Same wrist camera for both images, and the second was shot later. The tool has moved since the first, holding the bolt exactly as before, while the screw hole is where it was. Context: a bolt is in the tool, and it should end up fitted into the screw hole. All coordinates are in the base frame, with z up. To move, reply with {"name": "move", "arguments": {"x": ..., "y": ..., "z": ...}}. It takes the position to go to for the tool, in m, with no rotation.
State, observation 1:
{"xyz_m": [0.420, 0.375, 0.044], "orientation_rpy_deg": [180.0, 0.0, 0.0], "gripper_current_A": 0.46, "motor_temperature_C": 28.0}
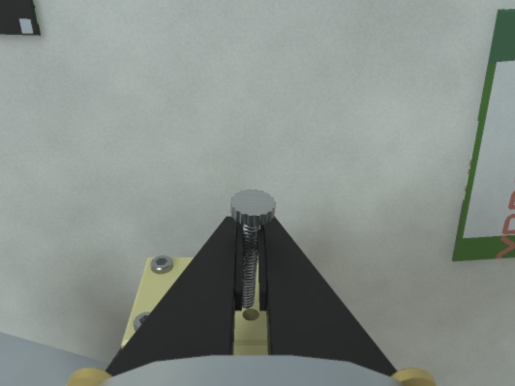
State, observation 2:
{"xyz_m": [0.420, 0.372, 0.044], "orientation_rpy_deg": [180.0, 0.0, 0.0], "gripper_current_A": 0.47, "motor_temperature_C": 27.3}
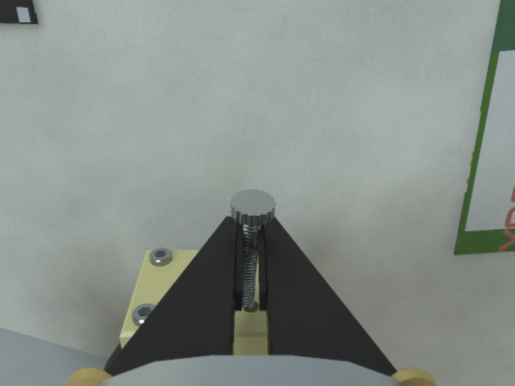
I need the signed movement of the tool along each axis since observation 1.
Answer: [0.000, -0.003, 0.000]
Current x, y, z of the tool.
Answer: [0.420, 0.372, 0.044]
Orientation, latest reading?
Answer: [180.0, 0.0, 0.0]
